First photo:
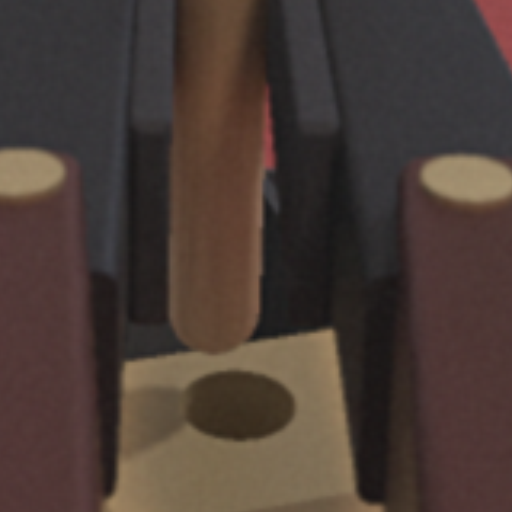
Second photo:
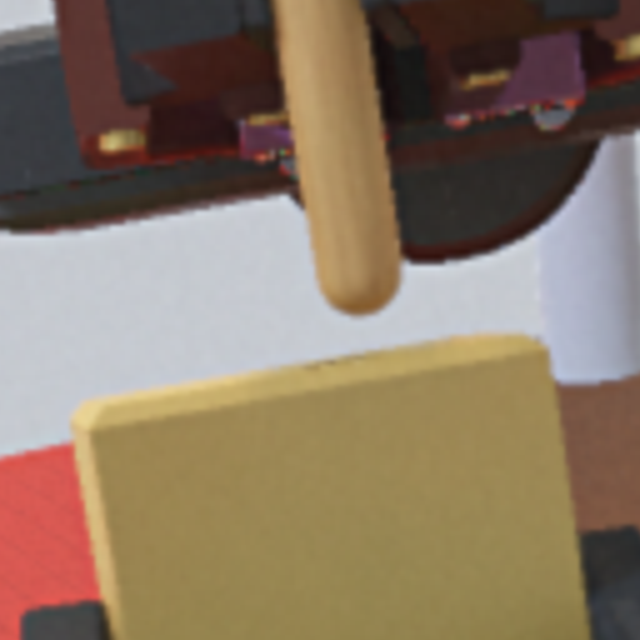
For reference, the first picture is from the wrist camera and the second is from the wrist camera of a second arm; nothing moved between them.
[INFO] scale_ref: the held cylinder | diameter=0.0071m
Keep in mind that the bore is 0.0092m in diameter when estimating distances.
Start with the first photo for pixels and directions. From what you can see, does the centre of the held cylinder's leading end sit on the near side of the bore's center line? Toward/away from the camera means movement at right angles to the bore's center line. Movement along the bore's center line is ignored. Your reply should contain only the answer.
no
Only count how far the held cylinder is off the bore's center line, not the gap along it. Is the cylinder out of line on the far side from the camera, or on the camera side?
On the far side from the camera, 2.8 mm.
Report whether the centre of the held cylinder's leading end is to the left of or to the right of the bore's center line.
left
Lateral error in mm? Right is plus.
-2.0 mm
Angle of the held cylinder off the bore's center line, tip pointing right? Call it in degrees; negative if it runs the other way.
0.0
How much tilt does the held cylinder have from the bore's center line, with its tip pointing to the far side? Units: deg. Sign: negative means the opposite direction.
0.0
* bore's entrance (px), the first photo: (237, 404)
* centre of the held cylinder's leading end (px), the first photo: (212, 346)
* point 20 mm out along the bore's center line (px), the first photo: (244, 175)
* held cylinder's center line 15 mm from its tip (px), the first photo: (217, 176)
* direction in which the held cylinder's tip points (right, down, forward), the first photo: [-0.02, 0.95, 0.31]
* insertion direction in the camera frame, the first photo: [-0.02, 0.95, 0.31]
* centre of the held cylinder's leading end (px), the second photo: (366, 316)
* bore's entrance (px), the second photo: (352, 358)
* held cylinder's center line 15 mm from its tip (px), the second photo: (336, 126)
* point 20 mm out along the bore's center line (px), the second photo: (313, 110)
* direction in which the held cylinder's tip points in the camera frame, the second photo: [0.16, 0.97, 0.20]
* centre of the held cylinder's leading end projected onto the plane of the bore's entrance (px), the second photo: (372, 357)
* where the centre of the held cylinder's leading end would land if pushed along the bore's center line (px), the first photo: (212, 382)
